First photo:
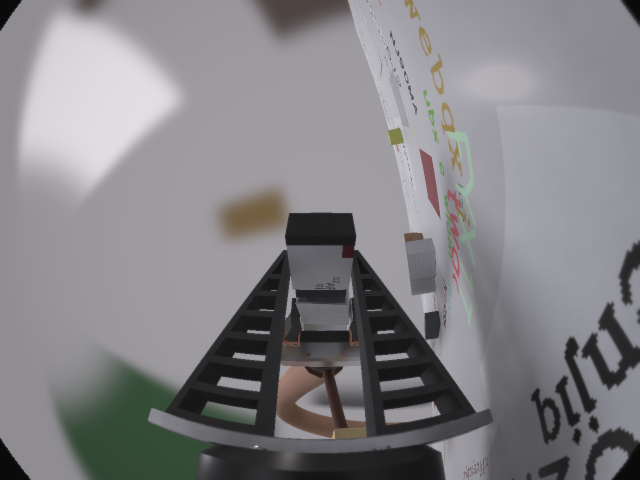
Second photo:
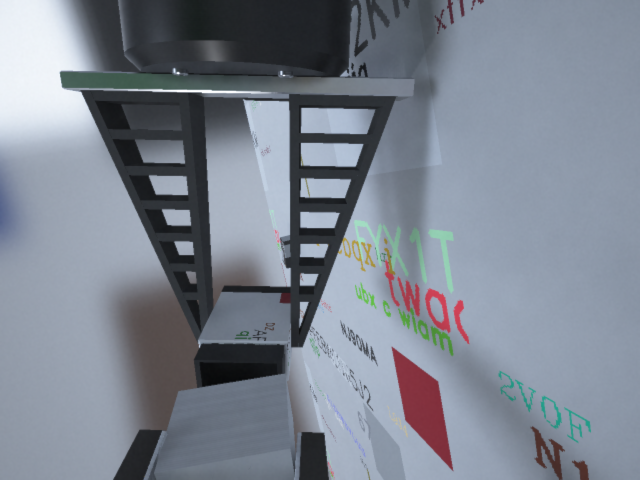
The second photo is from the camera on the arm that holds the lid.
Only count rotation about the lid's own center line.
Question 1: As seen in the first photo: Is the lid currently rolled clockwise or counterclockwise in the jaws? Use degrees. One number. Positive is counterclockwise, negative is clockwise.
-7

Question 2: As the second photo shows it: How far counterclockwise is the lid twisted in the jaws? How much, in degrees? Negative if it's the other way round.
7

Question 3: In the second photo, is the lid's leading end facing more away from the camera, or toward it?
Away

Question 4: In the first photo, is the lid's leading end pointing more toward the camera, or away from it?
Toward

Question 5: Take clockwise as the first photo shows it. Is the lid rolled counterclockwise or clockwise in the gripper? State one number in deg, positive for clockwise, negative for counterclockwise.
7
